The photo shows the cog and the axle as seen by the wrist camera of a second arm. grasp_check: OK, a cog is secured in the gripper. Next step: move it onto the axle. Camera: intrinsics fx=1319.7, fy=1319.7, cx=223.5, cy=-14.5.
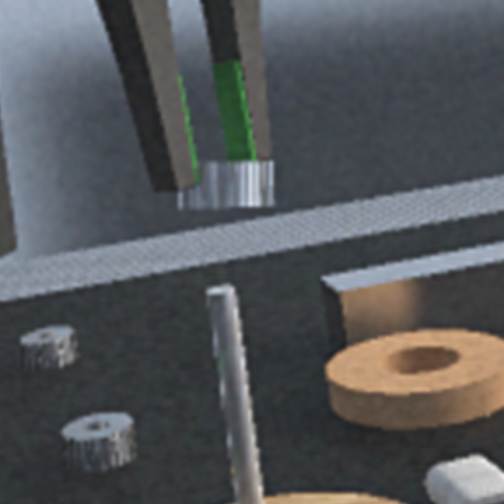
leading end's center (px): (226, 206)
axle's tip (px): (220, 289)
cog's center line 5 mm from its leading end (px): (225, 182)
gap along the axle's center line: 17.7 mm
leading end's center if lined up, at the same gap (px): (209, 208)
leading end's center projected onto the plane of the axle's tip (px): (237, 286)
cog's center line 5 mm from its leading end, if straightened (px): (222, 183)
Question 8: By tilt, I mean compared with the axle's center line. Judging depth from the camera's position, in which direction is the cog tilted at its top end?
Away from the camera's position
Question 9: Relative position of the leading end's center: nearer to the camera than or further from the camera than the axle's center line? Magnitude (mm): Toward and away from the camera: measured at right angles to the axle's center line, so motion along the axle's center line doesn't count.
Hard to tell from this view: somewhere between 6.0 mm nearer and 7.0 mm further. A closer look or another angle would help.
